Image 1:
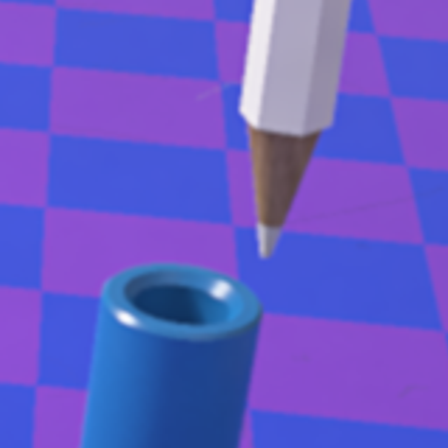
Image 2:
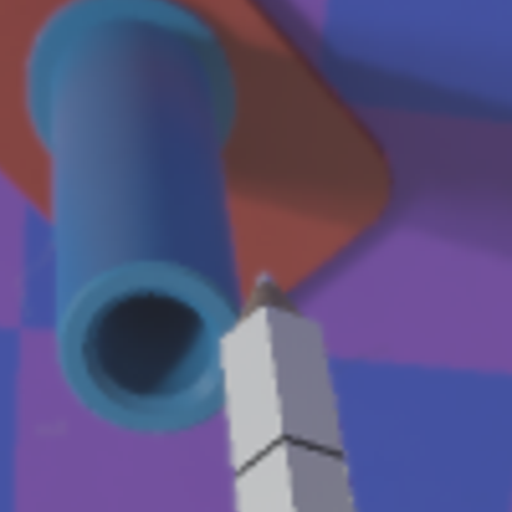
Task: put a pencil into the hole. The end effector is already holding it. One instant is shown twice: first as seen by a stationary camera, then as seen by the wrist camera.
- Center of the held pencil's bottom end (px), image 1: (266, 256)
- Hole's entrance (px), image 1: (182, 297)
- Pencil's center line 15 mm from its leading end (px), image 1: (289, 93)
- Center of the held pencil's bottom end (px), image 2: (264, 278)
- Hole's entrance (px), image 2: (154, 352)
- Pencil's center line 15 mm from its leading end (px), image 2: (278, 372)
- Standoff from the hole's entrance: 1.2 mm
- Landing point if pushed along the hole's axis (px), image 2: (263, 270)
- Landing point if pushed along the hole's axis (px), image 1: (263, 268)
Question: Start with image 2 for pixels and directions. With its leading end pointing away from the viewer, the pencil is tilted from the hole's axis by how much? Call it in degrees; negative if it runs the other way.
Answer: +2
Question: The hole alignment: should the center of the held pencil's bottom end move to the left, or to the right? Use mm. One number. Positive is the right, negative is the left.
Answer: -8.3
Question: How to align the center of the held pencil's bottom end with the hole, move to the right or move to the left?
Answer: Left
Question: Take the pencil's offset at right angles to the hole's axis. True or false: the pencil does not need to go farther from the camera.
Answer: False
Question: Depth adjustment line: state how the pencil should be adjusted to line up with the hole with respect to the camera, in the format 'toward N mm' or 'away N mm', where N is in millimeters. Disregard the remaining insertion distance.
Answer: away 5.5 mm
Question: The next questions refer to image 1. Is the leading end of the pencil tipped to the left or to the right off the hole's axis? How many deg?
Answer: 1° right
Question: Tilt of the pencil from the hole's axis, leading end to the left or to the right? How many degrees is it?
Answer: 1° right
